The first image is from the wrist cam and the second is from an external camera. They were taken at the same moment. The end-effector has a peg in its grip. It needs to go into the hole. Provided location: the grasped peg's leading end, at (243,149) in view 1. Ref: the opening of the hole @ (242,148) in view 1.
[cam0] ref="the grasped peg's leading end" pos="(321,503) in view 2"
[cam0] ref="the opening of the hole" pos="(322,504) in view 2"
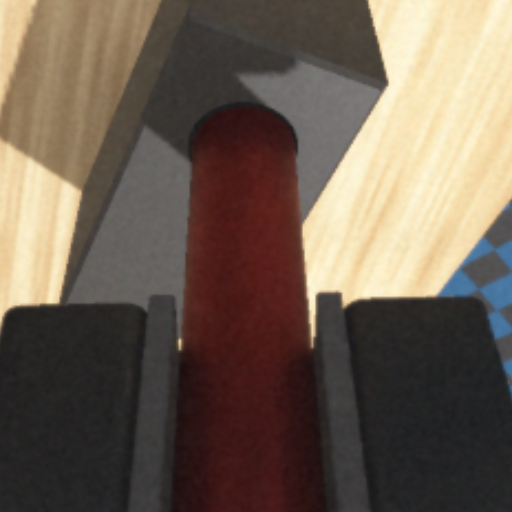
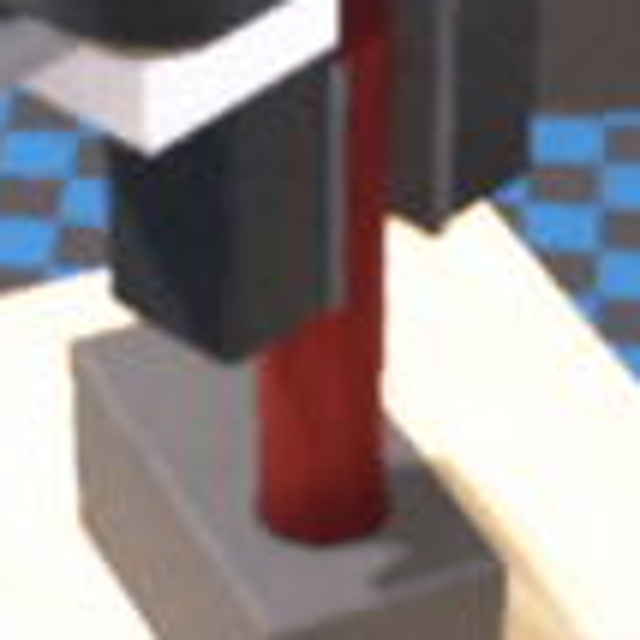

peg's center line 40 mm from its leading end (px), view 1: (247,425)
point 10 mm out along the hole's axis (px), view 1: (243,200)
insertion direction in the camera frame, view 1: [-0.03, -0.59, 0.80]
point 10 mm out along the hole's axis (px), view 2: (322,425)
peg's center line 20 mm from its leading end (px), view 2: (321,342)
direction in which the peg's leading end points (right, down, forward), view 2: [-0.07, 0.76, 0.64]
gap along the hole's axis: 0 mm
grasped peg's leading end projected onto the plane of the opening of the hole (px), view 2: (321,504)
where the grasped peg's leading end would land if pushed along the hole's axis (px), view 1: (243,148)

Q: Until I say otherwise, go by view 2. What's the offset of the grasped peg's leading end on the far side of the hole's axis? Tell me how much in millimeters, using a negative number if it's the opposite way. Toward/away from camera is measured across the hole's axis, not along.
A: 0
